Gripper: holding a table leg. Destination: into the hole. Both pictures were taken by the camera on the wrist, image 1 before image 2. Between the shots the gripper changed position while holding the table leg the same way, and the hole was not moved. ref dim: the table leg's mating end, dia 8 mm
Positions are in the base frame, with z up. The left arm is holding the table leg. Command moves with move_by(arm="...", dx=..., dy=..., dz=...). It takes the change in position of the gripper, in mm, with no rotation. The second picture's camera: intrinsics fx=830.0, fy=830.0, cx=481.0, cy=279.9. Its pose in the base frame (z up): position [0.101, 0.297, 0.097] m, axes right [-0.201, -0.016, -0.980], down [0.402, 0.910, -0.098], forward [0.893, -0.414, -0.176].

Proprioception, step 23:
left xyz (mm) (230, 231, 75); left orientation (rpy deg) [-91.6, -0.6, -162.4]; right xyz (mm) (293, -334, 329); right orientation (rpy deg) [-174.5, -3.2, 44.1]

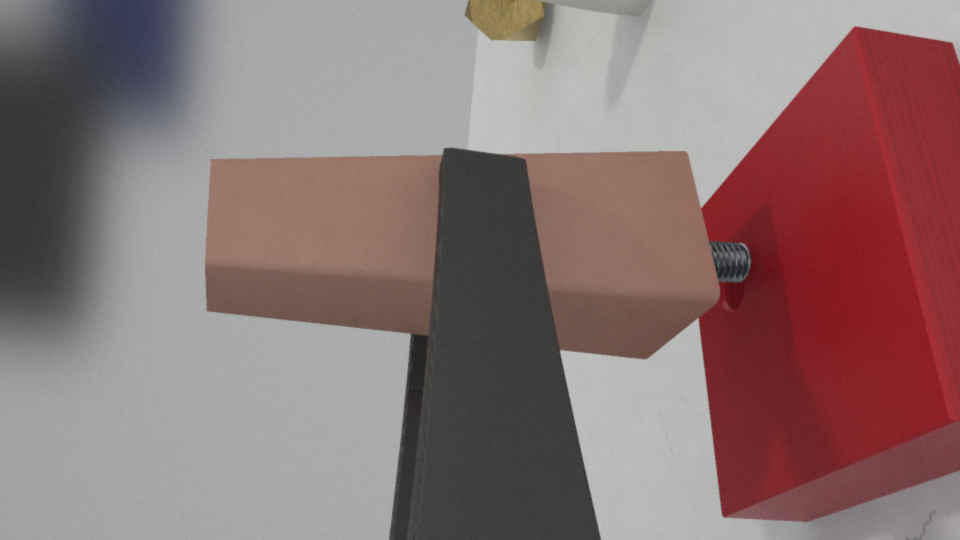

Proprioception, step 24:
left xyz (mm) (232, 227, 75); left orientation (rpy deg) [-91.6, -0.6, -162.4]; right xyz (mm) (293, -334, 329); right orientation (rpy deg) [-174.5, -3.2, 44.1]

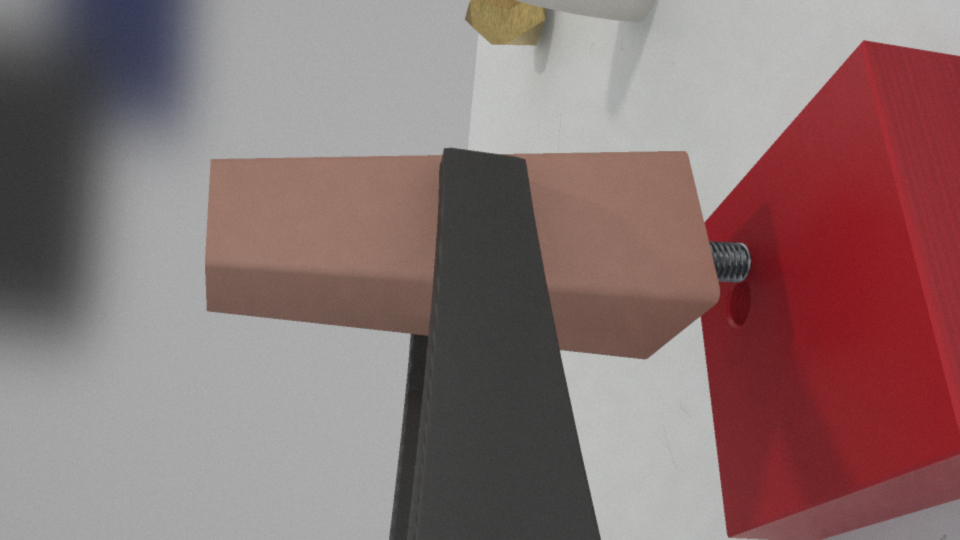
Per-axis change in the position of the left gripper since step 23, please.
(2, -4, 0)
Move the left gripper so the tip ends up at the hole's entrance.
move_by(arm="left", dx=5, dy=6, dz=-1)
